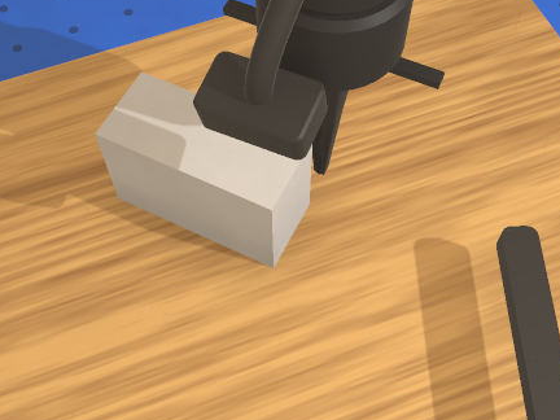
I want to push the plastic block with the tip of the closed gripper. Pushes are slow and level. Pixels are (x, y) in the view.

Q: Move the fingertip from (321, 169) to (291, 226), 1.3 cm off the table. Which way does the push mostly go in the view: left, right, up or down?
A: down

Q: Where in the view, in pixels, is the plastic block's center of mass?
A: (208, 171)

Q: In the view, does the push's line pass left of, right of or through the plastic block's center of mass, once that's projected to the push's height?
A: Right of it

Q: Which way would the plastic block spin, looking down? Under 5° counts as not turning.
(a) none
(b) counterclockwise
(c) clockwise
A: c
